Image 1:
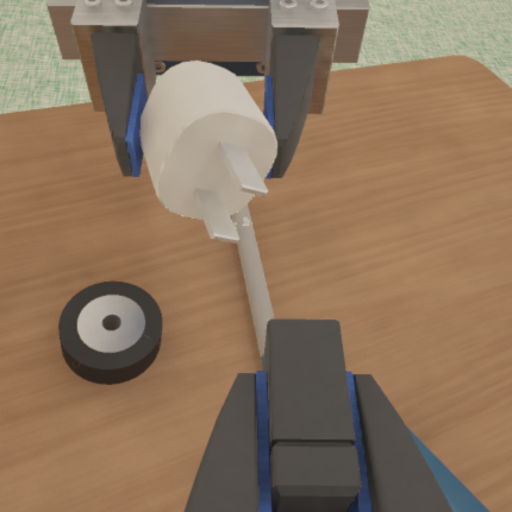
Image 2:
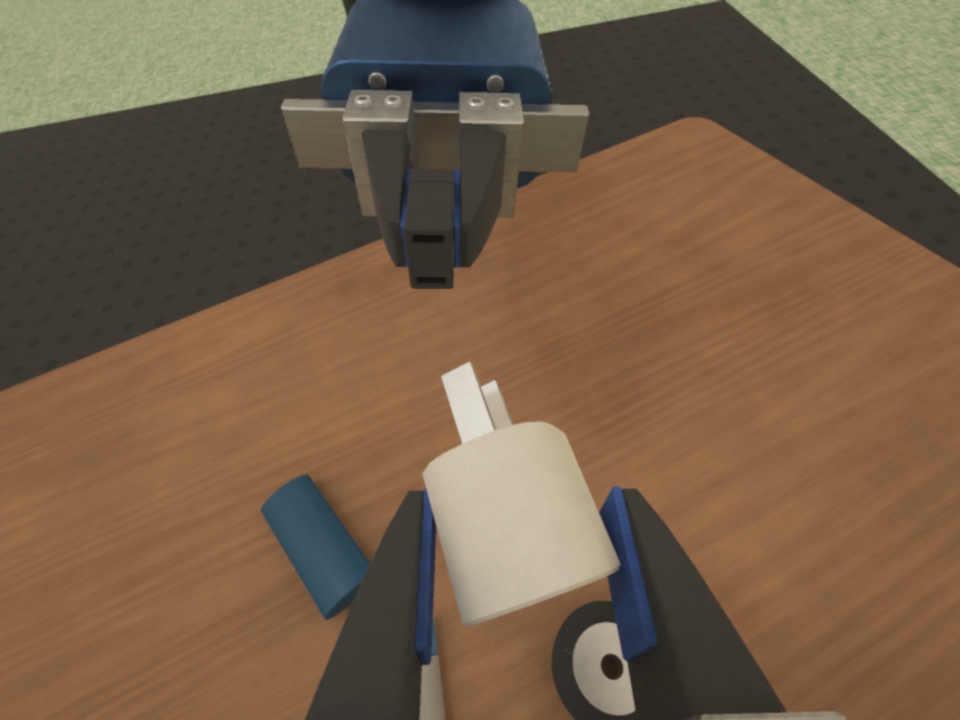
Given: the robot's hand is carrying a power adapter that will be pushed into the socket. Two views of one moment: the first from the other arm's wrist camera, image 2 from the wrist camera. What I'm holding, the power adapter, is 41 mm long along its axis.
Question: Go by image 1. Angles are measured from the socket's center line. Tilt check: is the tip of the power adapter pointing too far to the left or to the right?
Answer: right
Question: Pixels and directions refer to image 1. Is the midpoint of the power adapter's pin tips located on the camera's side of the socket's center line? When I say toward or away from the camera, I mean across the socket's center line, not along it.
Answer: No
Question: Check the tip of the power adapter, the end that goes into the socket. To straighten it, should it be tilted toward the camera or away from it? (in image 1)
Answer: Away from it
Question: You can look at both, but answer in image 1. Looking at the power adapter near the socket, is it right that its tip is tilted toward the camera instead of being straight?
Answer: Yes
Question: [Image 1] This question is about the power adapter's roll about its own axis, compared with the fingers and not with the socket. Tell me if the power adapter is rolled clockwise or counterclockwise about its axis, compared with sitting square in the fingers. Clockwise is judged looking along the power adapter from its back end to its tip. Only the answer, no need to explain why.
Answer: Counterclockwise
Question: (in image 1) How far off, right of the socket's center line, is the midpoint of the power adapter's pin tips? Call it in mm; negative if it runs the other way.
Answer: -9.5
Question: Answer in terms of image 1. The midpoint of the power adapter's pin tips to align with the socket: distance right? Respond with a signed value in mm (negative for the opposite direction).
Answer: 9.5
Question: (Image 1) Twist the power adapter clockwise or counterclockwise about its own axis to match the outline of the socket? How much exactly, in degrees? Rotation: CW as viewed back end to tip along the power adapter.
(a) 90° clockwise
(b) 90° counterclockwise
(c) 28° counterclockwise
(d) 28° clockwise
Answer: d
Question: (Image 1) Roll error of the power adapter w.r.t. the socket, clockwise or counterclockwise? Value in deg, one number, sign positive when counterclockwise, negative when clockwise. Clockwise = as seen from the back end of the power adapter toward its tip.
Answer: 28
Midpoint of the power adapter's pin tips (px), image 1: [239, 216]
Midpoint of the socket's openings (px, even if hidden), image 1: [297, 348]
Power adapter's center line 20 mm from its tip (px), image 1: [213, 161]
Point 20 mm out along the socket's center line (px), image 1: [290, 249]
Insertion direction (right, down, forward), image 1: [-0.01, 0.75, -0.66]
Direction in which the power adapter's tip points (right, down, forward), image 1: [0.29, 0.62, -0.73]
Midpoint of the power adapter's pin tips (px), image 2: [470, 377]
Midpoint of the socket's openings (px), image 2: [430, 261]
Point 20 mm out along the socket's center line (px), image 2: [425, 326]
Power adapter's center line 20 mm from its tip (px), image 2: [503, 471]
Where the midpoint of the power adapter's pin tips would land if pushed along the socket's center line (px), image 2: [469, 272]
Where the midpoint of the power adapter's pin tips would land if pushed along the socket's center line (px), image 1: [239, 357]
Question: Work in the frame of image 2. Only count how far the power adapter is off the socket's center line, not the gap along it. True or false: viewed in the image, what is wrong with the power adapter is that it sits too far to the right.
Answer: True
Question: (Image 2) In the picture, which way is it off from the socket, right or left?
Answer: right
